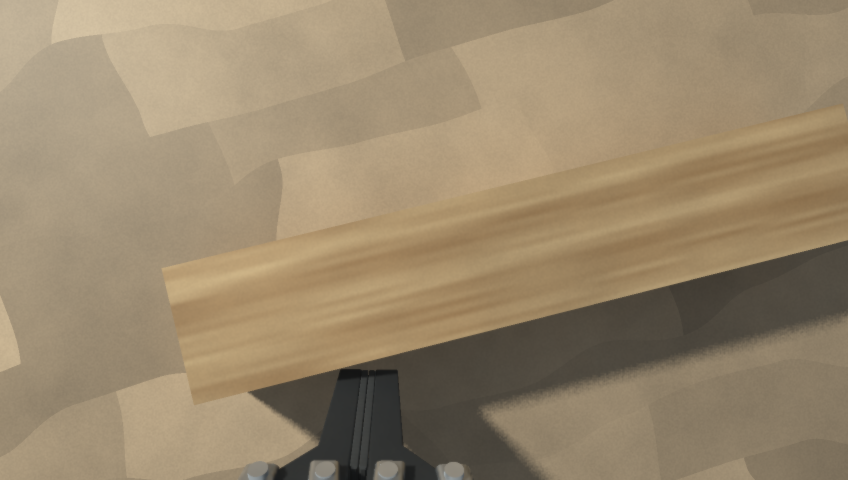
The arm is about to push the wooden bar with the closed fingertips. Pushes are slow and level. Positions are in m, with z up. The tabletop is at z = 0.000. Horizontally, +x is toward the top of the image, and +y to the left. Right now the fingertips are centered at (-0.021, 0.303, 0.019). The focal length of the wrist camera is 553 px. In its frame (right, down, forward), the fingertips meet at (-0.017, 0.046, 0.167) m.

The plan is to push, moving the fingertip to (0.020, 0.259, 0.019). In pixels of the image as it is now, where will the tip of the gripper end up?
(511, 258)

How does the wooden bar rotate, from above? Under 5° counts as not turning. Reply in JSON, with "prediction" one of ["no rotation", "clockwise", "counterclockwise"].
{"prediction": "clockwise"}
